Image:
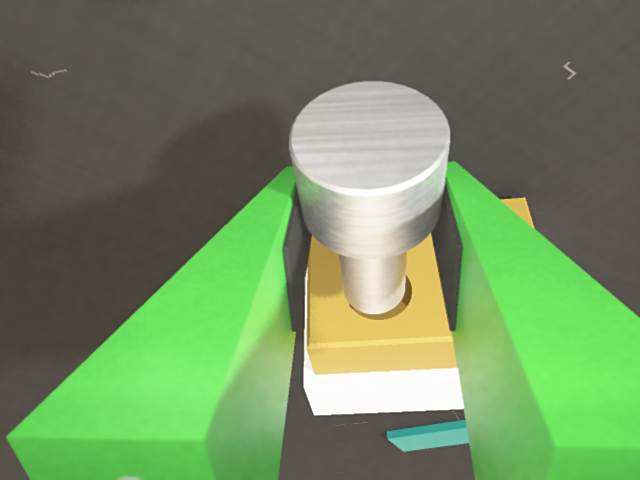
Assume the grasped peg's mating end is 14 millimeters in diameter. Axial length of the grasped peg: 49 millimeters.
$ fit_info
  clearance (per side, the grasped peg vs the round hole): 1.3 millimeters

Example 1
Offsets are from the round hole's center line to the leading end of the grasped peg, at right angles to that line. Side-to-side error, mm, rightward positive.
-1 mm

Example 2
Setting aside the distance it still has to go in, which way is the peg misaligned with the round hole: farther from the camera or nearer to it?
Nearer
